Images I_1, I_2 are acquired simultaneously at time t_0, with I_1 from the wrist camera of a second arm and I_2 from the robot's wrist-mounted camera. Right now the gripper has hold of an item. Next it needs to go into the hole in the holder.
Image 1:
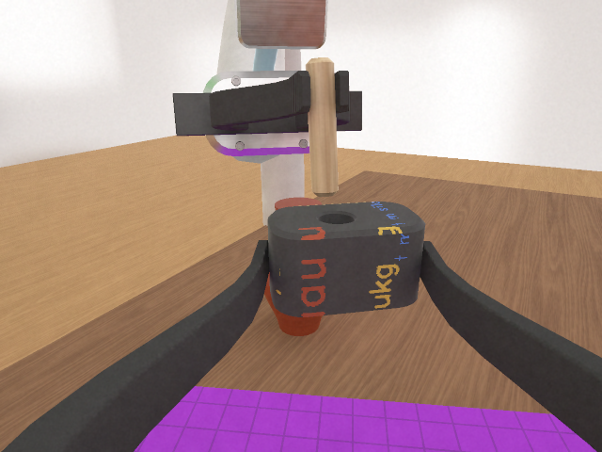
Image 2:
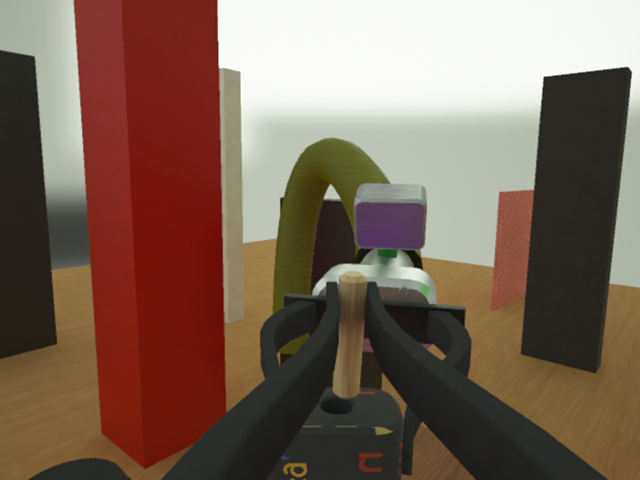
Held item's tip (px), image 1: (325, 195)
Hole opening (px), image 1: (336, 217)
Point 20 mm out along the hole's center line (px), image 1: (338, 144)
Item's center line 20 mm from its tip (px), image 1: (322, 121)
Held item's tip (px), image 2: (345, 394)
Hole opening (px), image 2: (336, 404)
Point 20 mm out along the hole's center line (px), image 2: (338, 338)
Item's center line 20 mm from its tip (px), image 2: (349, 328)
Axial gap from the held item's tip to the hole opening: 5 mm
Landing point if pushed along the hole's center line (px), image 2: (345, 411)
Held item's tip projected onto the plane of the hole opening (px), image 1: (324, 213)

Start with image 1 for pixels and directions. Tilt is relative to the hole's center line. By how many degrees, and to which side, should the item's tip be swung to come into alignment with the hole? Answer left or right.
3 degrees, left

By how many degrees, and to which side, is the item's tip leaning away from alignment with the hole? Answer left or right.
3 degrees, right

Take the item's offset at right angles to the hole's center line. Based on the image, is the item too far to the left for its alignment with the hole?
Yes

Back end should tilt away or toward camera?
toward

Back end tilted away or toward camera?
away

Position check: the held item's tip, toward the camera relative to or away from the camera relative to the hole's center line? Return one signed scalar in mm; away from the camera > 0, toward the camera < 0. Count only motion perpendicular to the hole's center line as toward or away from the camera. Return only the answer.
3

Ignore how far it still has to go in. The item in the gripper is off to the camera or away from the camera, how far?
Away from the camera, 3 mm.

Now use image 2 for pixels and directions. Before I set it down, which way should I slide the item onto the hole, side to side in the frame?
Left

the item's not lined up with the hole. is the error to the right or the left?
to the right

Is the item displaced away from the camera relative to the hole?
No
